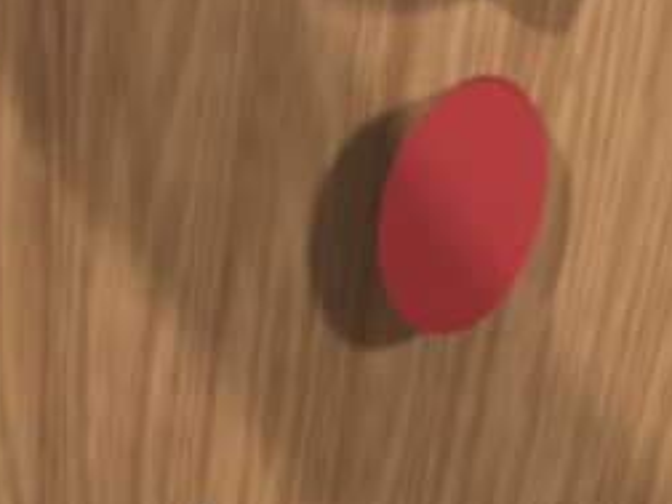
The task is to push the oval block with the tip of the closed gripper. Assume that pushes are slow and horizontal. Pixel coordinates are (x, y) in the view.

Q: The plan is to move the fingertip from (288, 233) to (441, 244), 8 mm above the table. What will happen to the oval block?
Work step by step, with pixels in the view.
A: In the view, it goes mostly right.
The center of mass is at (464, 206).
The push's line passes below the center of mass.
Pushing right, below the center of mass, turns it counterclockwise.
Answer: It slides, and turns counterclockwise by about 20° (seen from above).
